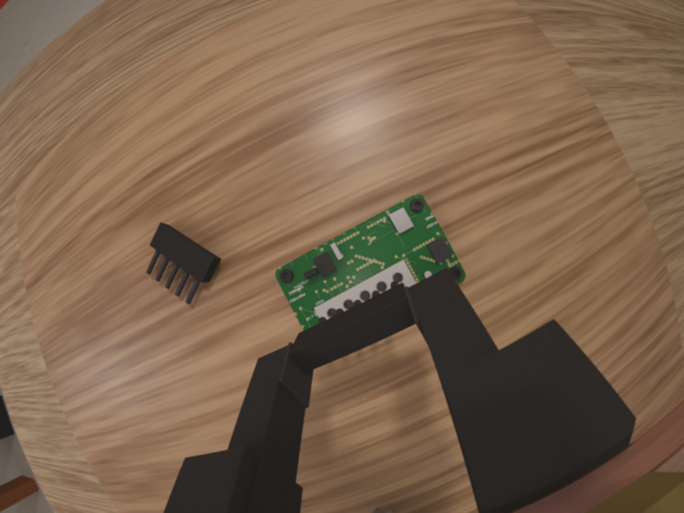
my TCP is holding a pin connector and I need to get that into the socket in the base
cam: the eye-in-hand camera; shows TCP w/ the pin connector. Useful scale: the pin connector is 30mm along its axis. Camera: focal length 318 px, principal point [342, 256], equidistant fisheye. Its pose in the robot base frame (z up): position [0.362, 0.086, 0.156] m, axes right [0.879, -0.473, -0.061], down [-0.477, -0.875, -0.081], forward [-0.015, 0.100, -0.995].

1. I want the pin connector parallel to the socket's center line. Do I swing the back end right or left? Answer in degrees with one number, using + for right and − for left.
3

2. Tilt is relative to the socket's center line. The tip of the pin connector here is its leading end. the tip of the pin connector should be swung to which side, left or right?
left

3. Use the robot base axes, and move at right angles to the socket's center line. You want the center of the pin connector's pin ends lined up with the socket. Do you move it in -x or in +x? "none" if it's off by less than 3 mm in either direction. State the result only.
+x

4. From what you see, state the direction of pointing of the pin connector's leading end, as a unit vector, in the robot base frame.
[0.19, 0.24, -0.95]

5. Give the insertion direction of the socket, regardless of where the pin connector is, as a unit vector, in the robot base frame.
[0.00, 0.00, -1.00]

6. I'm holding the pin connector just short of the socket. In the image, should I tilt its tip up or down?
Down

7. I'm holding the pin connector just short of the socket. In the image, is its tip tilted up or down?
Up

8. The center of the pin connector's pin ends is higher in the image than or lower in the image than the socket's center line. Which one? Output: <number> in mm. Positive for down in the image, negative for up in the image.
2.4

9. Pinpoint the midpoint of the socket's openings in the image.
[365, 295]

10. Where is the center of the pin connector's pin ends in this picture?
[357, 303]

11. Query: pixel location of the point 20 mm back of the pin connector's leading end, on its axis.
[354, 325]

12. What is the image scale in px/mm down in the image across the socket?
2.3

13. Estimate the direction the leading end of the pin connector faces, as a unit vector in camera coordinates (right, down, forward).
[0.11, -0.23, 0.97]

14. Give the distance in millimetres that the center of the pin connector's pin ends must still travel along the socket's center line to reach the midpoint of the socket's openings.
Hard to tell from nearly end-on: probably 6 to 20 mm. A side view would settle it.

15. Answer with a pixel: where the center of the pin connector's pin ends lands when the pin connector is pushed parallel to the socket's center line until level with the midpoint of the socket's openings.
[358, 301]
